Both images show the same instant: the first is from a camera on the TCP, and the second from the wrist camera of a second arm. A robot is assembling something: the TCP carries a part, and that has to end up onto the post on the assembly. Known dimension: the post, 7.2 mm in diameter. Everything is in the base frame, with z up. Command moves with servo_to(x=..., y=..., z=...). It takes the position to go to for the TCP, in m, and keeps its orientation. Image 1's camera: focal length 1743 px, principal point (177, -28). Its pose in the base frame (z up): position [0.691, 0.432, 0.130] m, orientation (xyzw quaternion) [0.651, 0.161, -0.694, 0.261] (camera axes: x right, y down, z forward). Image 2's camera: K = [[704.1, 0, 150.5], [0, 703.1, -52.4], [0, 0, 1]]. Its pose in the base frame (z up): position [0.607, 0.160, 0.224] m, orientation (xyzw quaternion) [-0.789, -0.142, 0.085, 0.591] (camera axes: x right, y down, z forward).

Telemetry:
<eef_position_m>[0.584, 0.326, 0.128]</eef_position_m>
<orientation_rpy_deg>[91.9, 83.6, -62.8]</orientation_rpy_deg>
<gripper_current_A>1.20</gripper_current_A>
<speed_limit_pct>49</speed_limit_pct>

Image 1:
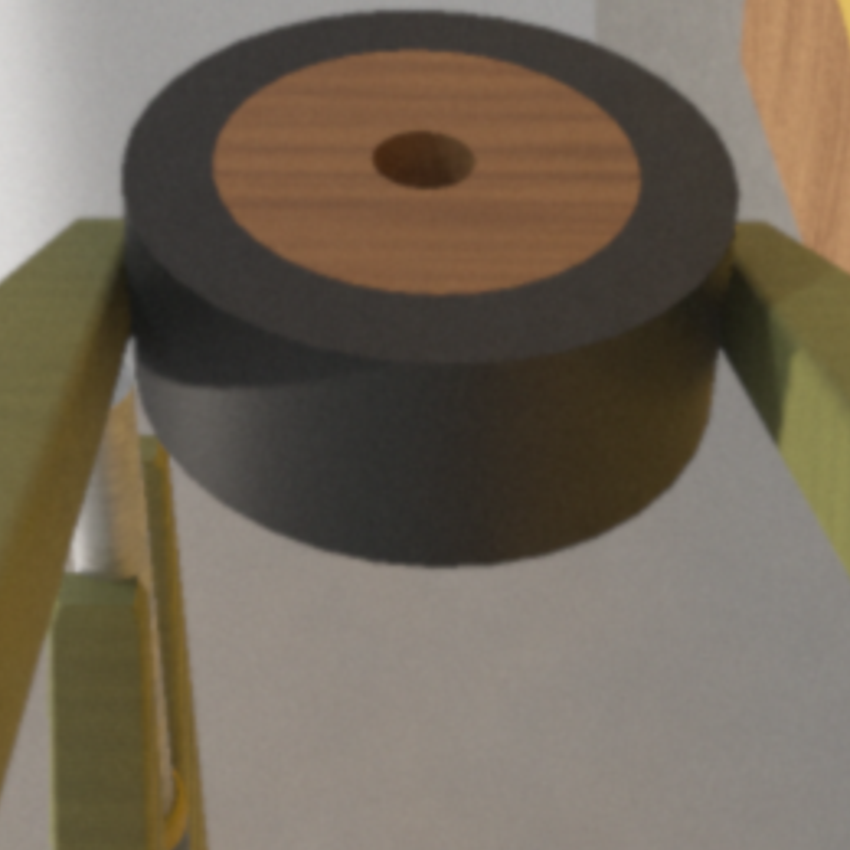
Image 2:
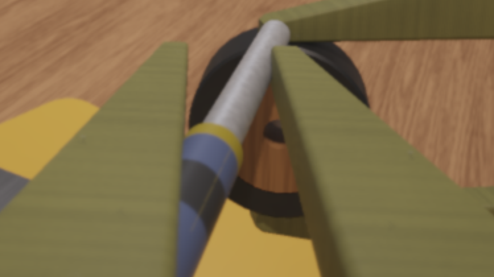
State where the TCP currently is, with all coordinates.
[0.584, 0.326, 0.128]
